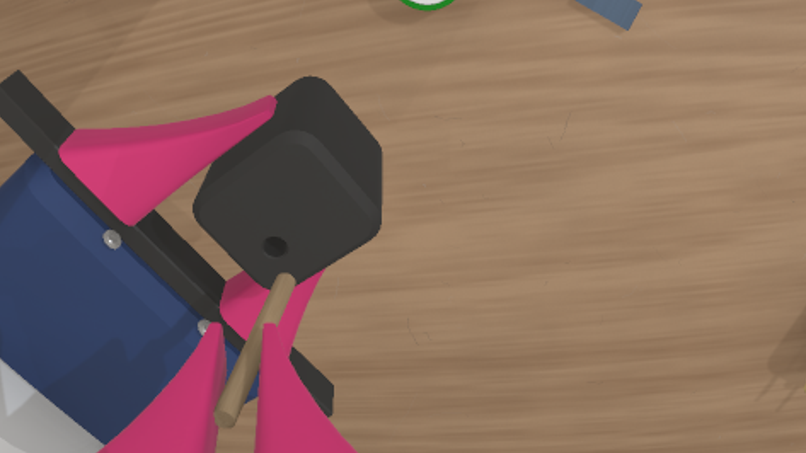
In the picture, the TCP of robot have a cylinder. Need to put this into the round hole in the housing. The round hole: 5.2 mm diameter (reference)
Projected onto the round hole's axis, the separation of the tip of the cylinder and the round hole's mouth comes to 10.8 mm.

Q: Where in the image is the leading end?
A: (285, 281)

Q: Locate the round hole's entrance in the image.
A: (274, 248)

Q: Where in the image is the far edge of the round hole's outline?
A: (272, 257)

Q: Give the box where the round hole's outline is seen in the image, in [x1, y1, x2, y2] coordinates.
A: [262, 237, 286, 258]

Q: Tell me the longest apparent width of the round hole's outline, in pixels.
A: 24

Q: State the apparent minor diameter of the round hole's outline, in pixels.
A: 20

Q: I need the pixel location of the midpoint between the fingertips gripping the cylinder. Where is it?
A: (244, 345)

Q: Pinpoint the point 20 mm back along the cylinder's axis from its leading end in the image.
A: (257, 343)

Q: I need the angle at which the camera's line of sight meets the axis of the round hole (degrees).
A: 35

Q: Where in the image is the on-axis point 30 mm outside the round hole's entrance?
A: (252, 339)

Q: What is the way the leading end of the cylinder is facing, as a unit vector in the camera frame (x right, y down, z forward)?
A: [0.24, -0.49, 0.84]

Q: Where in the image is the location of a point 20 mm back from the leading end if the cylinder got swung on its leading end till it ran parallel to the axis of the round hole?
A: (272, 346)

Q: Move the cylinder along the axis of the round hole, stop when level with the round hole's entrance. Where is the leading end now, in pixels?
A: (292, 251)

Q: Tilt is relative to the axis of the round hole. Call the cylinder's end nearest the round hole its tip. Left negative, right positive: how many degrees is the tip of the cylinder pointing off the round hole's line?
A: 8°

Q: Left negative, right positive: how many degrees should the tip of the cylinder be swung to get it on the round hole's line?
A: -8°
